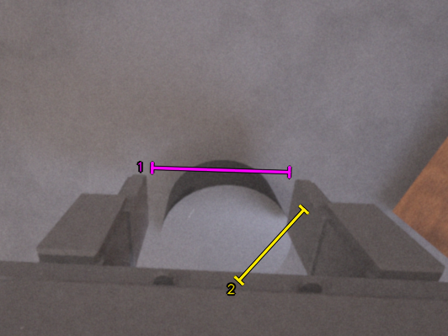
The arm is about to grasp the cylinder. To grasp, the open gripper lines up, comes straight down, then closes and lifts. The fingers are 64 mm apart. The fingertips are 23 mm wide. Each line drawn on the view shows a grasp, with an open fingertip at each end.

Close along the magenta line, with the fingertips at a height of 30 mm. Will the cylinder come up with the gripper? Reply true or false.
false
